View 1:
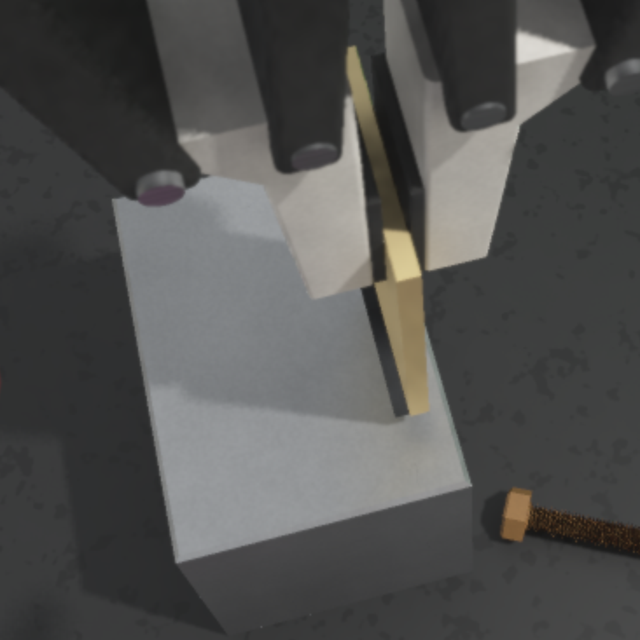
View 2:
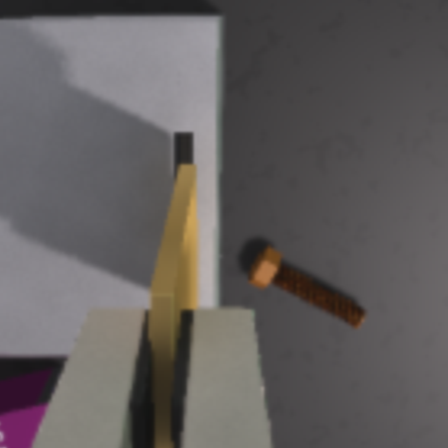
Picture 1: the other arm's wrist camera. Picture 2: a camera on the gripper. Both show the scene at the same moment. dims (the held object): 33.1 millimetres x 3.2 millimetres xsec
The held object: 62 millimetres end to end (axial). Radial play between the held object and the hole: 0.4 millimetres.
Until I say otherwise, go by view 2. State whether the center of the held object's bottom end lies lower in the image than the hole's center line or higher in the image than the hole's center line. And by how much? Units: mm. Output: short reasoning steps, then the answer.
Leading end at [189, 244], hole at [183, 214]
Gap along the axis ≈ 9.5 mm
Pushed straight in, it lands at [191, 233]
Its miss has a component of 18.9 px down in the image
Scale that way ≈ 4.76 px/mm
Offset = 18.9 / 4.76 = 4.0 mm
=> Lower, 4.0 mm
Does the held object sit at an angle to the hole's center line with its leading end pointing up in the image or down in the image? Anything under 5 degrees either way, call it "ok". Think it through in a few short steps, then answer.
Leading end at [189, 244]
50 mm back along its center line: [170, 363]
If it were straight, that would be at [174, 326]
The difference has a component of 37.6 px down in the image
At about 6.35 px/mm, that's 37.6 / 6.35 = 5.9 mm
Its tail end leans asin(5.9 / 50) = 7° that way, so its leading end points up in the image
=> Up
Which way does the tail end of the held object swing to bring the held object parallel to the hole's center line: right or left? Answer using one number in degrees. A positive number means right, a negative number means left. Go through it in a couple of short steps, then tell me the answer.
Leading end at [189, 244]
50 mm back along its center line: [170, 363]
If it were straight, that would be at [174, 326]
The difference has a component of 4.7 px left
At about 6.74 px/mm, that's 4.7 / 6.74 = 0.7 mm
Its tail end leans asin(0.7 / 50) = 1° that way, so its leading end points right
=> 1
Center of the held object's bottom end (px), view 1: [394, 322]
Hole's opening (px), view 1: [382, 328]
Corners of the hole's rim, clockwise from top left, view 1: [350, 250], [371, 245], [417, 412], [395, 417]
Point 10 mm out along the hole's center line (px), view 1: [379, 303]
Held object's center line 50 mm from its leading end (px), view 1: [379, 198]
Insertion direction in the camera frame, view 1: [0.03, 0.46, 0.89]
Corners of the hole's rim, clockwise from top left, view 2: [173, 132], [192, 132], [192, 293], [173, 293]
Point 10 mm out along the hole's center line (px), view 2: [180, 225]
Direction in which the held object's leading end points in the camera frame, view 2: [0.04, -0.45, 0.89]
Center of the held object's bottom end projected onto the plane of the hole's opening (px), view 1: [397, 346]
